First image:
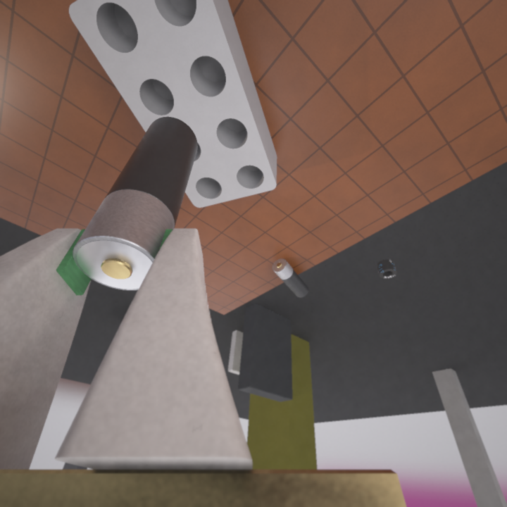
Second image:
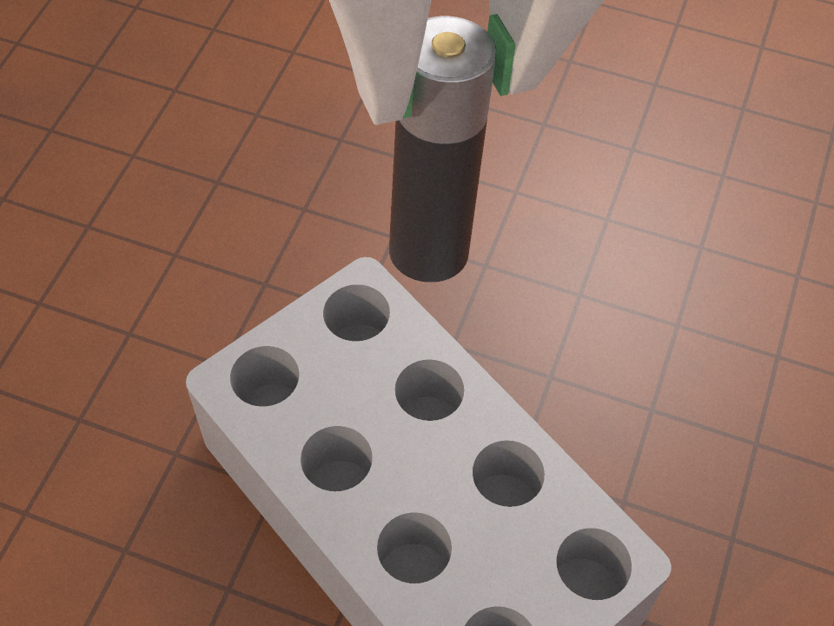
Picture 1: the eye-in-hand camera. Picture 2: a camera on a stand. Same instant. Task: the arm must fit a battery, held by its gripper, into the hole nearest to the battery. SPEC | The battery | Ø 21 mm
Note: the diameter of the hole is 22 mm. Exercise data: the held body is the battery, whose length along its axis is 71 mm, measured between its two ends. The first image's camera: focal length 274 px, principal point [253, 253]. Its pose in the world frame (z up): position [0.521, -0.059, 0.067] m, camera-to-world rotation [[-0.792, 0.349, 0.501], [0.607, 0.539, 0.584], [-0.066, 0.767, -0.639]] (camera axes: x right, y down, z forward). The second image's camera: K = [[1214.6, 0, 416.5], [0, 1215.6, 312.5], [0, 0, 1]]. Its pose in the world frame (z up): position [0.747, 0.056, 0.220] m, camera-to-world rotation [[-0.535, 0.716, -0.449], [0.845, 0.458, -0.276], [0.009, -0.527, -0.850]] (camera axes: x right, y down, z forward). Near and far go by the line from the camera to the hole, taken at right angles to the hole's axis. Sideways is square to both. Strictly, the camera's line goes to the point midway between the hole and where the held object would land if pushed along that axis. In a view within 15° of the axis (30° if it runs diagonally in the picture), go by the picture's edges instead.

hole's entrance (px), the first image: [208, 77]
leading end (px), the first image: [173, 141]
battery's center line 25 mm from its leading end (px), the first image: [159, 172]
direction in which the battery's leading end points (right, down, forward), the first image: [0.00, -0.73, 0.68]
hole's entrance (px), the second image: [429, 389]
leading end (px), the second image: [428, 251]
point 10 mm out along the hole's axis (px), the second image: [430, 374]
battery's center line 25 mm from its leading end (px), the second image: [434, 187]
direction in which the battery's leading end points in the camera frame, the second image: [-0.05, 0.59, 0.81]
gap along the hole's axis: 77.6 mm
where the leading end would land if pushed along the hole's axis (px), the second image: [424, 391]
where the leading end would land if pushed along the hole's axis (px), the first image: [205, 77]
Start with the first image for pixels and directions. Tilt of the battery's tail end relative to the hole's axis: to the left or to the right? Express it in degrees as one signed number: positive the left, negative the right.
-1
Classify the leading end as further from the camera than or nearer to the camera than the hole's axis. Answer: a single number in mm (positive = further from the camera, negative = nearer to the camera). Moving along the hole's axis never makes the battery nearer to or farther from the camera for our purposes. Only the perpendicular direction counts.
1.0
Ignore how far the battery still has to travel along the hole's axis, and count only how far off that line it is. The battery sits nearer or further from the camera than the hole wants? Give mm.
Further, 1.0 mm.
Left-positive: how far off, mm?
1.3 mm
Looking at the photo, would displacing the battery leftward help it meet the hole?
No
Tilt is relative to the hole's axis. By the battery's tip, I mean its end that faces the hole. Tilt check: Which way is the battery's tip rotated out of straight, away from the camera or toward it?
The tip is rotated 5° away from the camera.
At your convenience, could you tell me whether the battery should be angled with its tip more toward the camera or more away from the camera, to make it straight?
Toward
